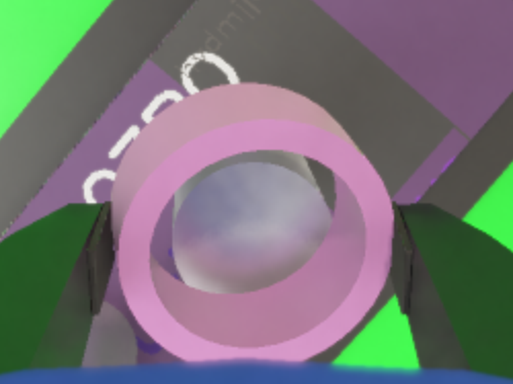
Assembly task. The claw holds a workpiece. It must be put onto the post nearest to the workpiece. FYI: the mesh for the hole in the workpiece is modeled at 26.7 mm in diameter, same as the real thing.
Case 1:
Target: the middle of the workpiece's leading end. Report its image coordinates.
(238, 205)
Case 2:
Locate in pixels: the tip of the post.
(253, 241)
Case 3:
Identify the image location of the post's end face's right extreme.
(333, 227)
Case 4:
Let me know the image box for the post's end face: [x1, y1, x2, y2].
[172, 162, 334, 317]
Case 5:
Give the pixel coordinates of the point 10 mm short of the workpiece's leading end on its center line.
(253, 238)
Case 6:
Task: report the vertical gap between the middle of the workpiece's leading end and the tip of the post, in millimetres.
6.3 mm
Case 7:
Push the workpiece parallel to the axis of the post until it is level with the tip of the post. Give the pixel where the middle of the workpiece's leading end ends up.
(236, 193)
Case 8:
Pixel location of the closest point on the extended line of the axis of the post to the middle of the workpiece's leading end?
(256, 255)
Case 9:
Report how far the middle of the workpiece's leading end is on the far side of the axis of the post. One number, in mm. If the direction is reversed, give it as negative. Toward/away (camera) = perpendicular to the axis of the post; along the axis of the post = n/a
-7.3
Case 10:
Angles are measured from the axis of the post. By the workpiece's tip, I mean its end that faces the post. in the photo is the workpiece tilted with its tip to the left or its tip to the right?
left
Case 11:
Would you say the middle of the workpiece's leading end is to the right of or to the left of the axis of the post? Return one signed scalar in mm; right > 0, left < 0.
-1.1
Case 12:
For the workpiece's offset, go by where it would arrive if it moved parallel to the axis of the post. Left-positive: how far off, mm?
1.1 mm
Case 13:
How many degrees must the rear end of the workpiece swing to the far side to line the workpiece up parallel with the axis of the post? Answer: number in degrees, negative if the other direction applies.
-10
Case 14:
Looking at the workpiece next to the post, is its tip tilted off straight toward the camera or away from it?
Its tip is tilted off toward the camera.
